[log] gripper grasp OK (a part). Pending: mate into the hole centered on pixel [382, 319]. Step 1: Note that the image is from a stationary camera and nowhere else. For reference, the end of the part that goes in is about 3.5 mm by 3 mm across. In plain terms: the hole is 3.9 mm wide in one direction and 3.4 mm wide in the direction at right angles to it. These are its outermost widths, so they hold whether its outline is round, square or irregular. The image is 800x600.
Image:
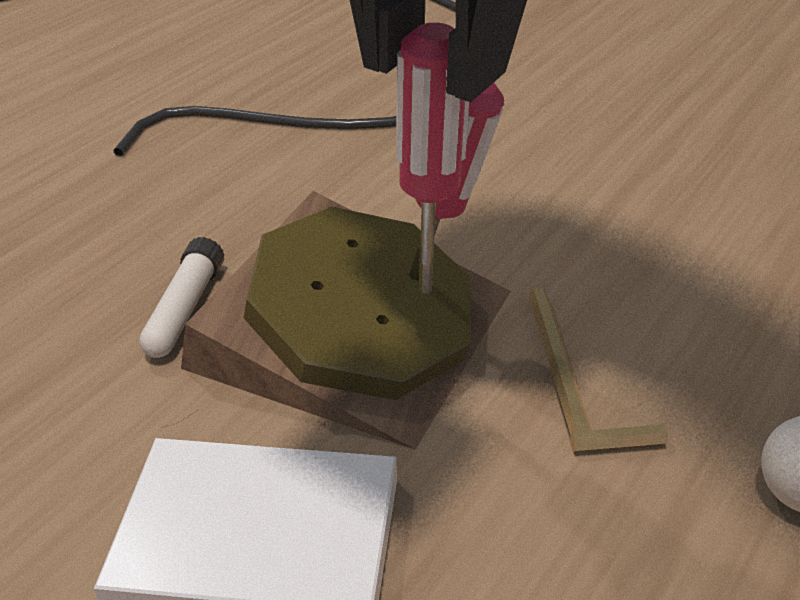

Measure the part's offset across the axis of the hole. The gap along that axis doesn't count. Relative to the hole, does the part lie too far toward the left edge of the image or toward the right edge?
It lies too far toward the right edge.
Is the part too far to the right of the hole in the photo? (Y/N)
Y
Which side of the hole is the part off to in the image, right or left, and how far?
Right, 8.4 mm
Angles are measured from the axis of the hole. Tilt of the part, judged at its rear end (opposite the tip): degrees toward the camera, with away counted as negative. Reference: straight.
-2°
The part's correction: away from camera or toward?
Away from the camera.
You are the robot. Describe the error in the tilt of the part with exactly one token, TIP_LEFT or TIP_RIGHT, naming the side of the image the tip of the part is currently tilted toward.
TIP_RIGHT
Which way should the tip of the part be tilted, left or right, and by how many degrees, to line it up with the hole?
Left, 13 degrees
